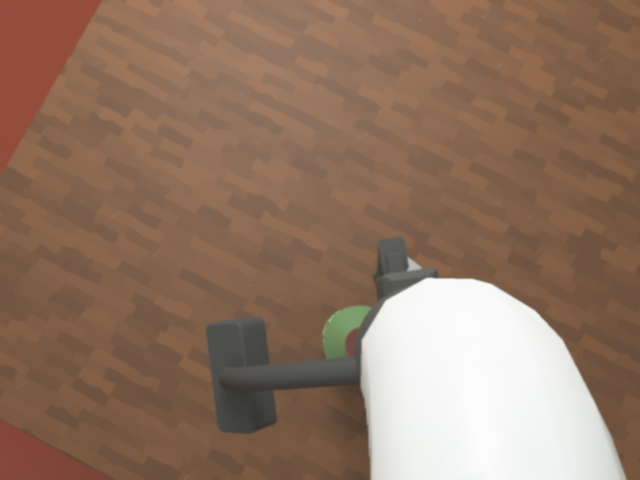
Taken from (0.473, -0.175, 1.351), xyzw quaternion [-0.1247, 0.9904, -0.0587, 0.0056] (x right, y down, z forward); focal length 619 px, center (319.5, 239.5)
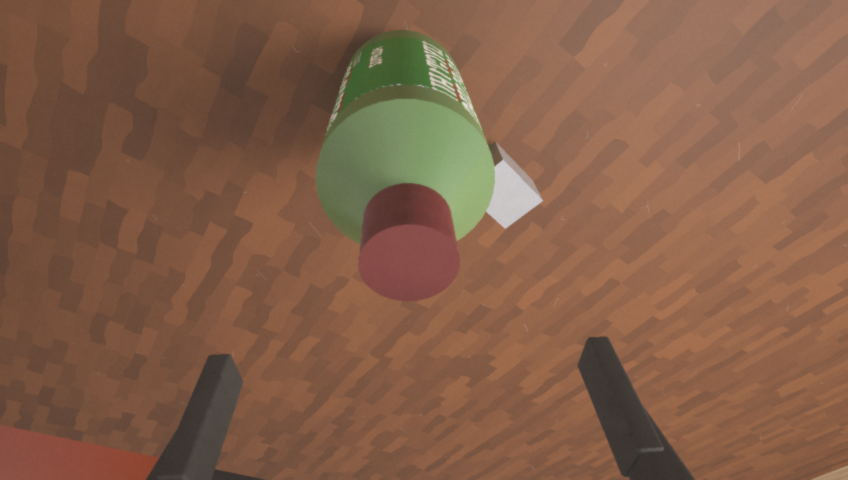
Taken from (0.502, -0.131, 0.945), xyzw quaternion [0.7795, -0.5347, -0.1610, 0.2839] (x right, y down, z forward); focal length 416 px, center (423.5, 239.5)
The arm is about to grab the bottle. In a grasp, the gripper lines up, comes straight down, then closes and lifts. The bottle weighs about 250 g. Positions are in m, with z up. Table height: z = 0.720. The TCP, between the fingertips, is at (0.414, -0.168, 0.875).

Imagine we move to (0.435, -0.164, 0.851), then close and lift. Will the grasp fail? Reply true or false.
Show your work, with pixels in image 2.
Open fingertips: (260, 249) and (584, 237)
Their height above the table: 0.131 m
Way in: clear.
The fingers overlap it by 0.009 m from their tips.
Width at the pads: 0.027 m
Once gripped, the pads press on it head-on.
Weight: about 250 g
Center of mass: (404, 139), 0.002 m horizontally from the middle of where it's gripped
The pads can hold that.
Answer: false
